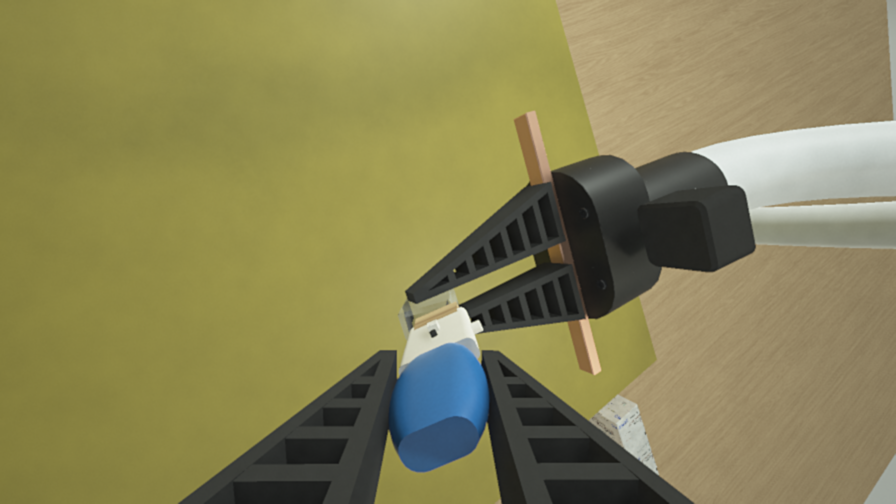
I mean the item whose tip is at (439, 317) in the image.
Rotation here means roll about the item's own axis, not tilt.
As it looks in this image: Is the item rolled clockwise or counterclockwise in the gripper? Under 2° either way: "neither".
Counterclockwise
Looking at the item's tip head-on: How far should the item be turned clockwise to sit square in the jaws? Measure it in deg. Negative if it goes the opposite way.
-25
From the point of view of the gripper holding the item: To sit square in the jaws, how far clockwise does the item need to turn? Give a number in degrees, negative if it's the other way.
25
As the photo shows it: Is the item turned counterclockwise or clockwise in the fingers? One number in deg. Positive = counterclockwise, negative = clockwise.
25
